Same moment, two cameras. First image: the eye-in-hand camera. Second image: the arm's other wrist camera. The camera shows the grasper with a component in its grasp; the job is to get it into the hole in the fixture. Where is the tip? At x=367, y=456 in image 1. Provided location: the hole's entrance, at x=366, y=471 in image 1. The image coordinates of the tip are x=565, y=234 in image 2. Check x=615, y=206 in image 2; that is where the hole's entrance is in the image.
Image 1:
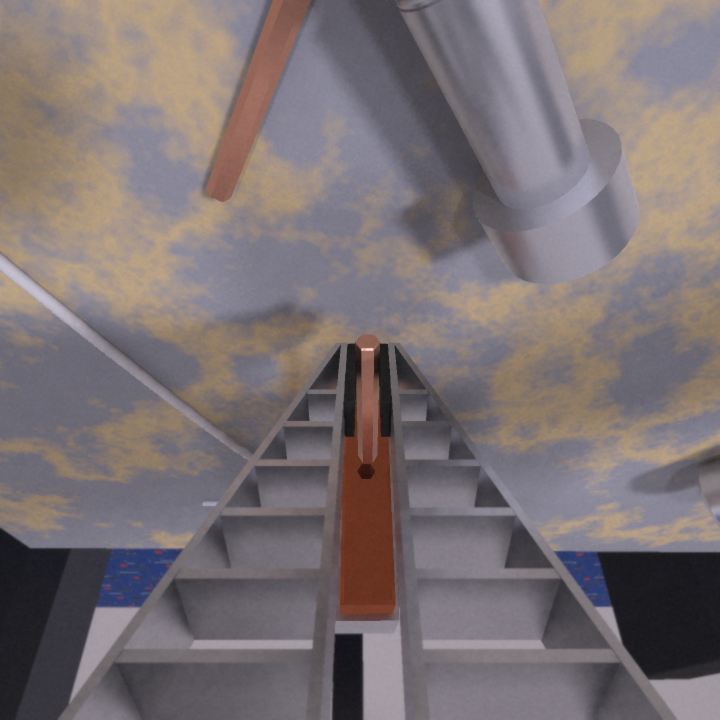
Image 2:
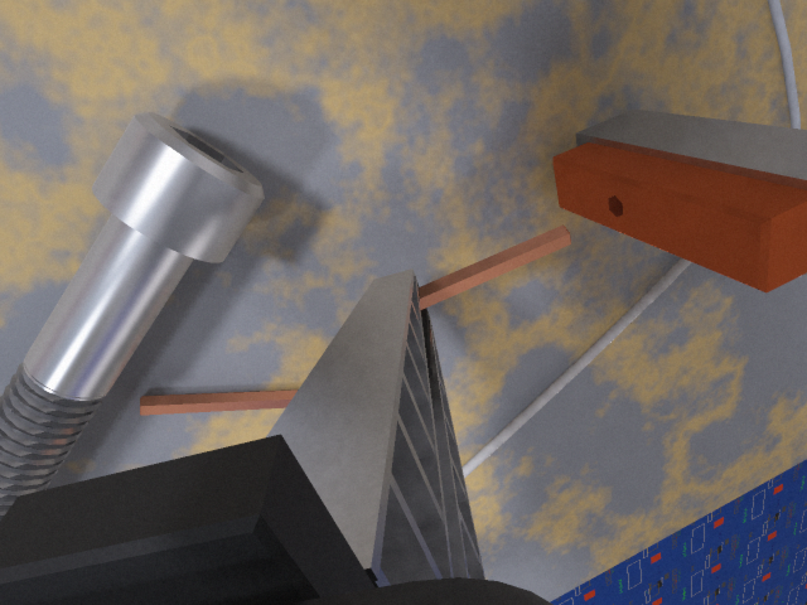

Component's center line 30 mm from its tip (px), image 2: x=458, y=281

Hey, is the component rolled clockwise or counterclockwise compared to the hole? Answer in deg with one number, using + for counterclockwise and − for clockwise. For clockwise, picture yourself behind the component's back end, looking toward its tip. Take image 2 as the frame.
-1
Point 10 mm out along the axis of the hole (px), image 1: x=367, y=458
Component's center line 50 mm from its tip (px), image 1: x=367, y=350

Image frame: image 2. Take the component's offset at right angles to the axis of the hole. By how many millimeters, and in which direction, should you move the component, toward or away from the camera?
2 mm away from the camera

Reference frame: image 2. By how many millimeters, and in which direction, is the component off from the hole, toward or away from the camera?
2 mm toward the camera
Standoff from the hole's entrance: 17 mm
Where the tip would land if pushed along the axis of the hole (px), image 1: x=366, y=479

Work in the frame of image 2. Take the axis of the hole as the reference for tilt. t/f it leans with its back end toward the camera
false

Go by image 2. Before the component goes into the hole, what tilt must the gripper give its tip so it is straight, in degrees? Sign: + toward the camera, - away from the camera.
-5°
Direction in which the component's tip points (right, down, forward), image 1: [0.00, 0.66, 0.75]
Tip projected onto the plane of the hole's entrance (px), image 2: x=622, y=209
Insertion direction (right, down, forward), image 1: [-0.03, 0.60, 0.80]
